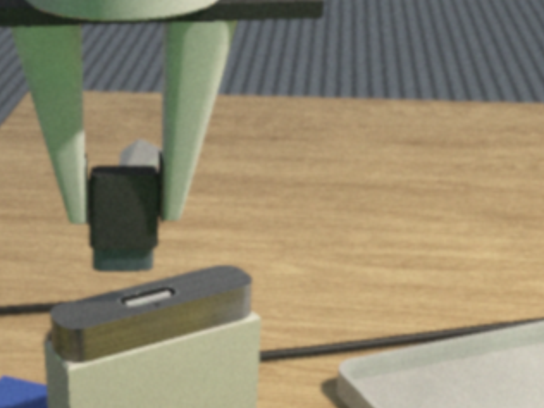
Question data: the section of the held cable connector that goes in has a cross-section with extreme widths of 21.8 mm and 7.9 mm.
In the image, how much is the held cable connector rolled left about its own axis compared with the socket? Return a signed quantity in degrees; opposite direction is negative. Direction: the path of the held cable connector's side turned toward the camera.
23
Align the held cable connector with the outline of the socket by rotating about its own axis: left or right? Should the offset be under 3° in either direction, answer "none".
Right
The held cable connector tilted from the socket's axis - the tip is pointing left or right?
Left
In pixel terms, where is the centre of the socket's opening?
[148, 296]
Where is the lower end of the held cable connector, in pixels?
[122, 267]
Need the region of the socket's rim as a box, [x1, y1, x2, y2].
[119, 287, 176, 305]
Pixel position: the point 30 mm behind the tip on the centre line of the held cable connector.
[123, 186]
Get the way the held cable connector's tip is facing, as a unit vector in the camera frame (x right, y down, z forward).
[-0.01, 0.86, 0.50]
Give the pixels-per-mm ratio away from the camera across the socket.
1.3
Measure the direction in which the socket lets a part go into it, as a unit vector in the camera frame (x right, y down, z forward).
[0.03, 0.85, 0.52]
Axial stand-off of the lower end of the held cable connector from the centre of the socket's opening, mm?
13 mm
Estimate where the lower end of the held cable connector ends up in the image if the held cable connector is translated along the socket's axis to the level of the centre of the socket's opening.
[123, 301]
